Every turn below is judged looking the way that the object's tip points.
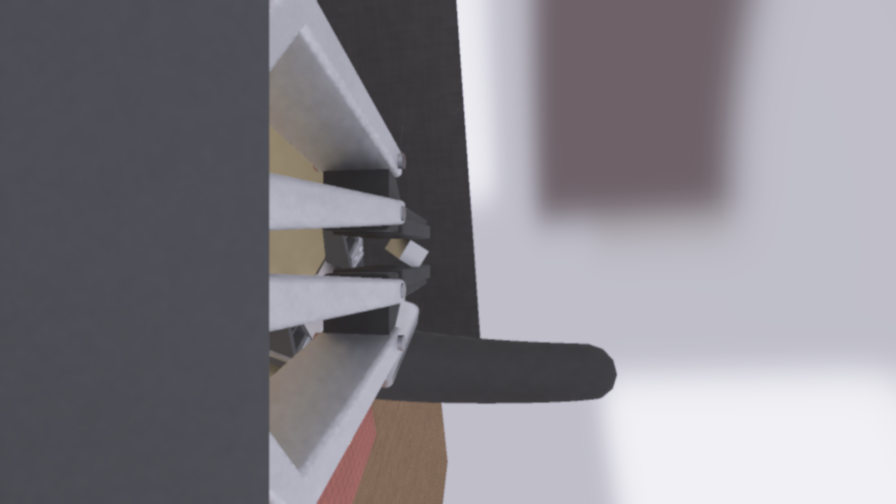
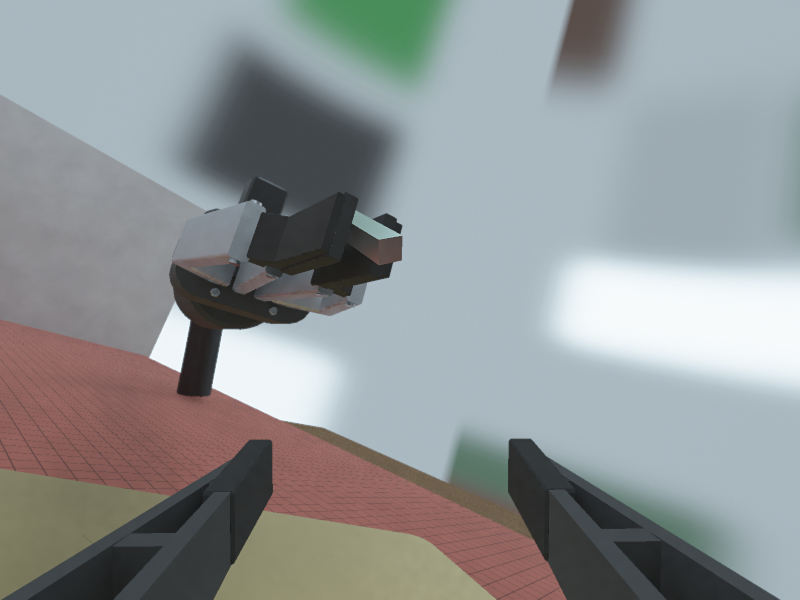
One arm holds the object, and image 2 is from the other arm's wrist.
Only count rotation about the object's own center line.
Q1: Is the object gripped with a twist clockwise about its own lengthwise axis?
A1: yes
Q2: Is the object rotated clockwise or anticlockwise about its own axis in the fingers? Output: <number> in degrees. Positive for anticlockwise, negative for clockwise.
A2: -31
